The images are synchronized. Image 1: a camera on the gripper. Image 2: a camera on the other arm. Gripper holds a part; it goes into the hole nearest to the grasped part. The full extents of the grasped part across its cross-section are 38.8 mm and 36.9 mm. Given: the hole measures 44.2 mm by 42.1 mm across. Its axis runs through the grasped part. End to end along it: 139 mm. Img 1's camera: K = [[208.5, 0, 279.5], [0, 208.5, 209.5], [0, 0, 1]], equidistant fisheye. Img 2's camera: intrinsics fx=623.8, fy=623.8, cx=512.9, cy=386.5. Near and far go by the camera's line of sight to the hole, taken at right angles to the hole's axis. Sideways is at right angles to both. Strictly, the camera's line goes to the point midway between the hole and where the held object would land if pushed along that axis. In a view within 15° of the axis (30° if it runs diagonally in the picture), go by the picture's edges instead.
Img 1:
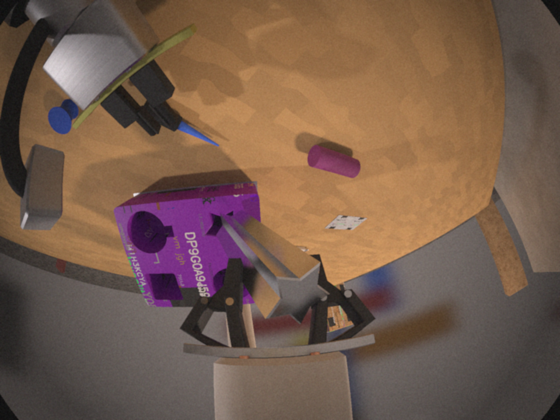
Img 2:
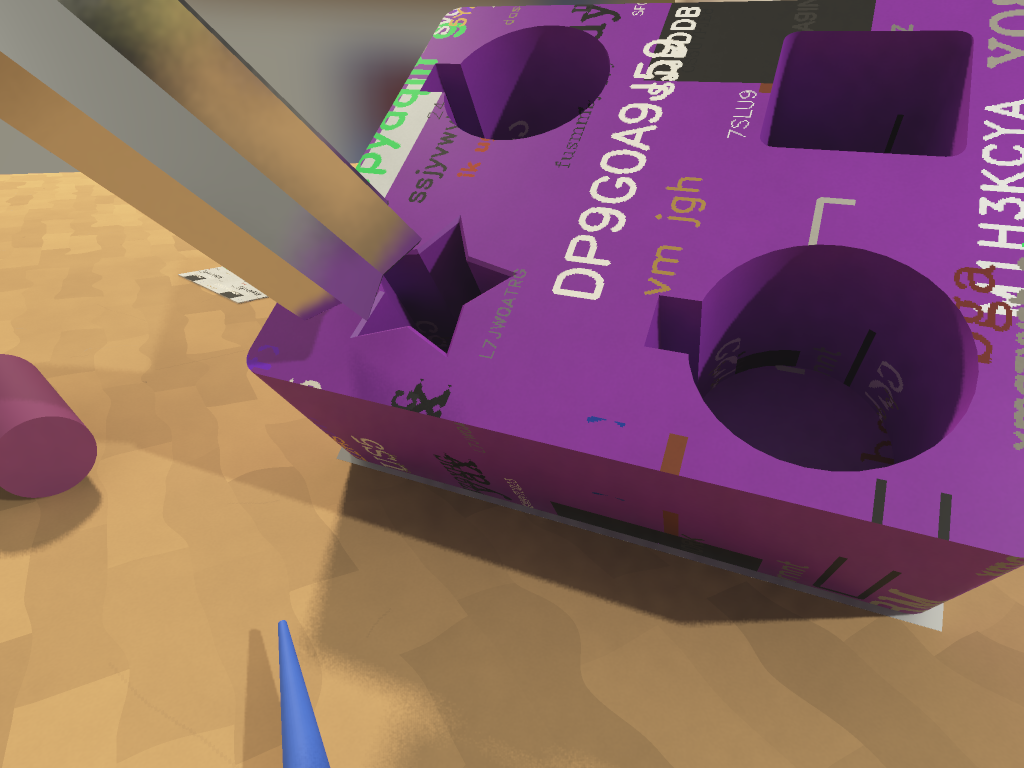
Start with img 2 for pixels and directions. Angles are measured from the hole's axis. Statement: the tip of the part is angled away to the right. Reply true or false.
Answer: true
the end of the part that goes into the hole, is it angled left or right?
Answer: right
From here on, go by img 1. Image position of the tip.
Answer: (232,226)
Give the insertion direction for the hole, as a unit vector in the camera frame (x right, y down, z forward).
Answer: [-0.17, -0.31, 0.93]
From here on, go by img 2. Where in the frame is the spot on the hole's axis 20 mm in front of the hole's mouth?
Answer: (398,235)
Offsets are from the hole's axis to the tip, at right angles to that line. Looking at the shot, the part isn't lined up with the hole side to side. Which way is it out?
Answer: Left
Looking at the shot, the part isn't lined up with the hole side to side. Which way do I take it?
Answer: Right
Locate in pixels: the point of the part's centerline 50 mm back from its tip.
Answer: (186,122)
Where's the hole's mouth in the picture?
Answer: (427,284)
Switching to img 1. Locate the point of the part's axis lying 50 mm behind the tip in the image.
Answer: (246,241)
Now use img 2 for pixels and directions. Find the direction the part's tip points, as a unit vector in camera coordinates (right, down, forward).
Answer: [0.50, 0.42, 0.75]
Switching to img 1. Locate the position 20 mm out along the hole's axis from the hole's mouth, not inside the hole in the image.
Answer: (221,234)
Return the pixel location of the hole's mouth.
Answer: (223,227)
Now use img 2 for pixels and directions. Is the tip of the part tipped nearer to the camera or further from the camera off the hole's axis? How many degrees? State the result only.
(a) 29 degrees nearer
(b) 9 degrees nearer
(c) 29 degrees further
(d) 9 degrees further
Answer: b
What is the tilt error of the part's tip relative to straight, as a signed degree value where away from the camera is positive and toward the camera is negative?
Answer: -9°
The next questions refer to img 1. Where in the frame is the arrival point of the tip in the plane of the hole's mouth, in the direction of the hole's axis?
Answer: (233,221)
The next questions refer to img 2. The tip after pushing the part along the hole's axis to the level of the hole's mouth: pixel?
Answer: (381,295)
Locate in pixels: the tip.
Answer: (361,266)
